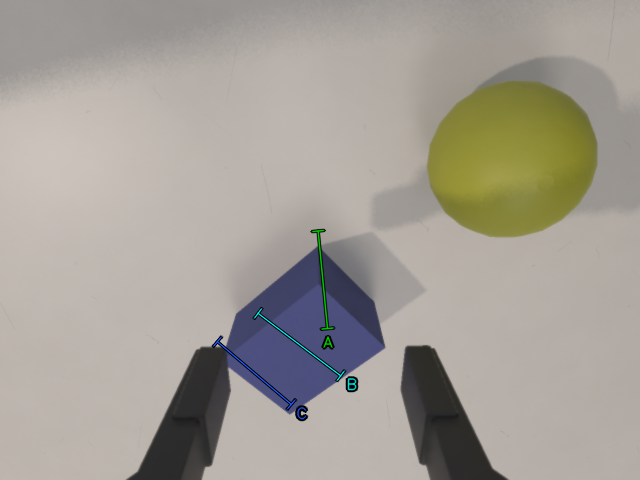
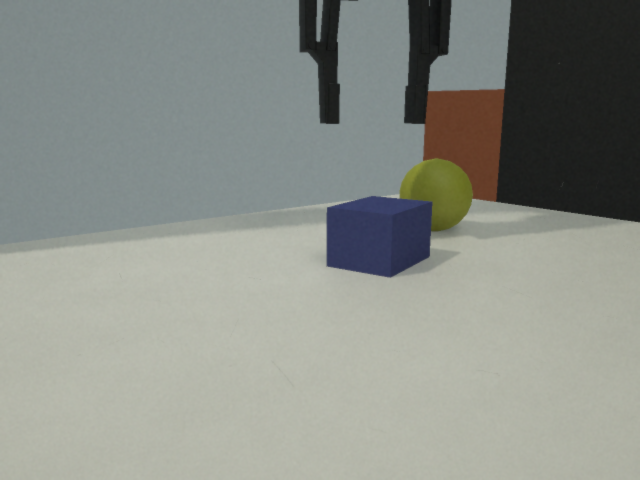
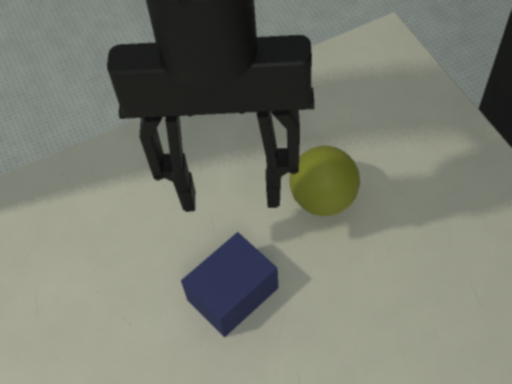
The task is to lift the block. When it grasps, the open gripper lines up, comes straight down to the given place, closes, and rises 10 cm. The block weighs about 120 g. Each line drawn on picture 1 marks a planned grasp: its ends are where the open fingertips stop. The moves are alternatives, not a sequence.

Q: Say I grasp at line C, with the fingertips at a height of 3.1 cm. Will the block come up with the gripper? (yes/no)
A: yes

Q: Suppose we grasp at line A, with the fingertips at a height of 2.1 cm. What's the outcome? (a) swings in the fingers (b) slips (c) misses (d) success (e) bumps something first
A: e
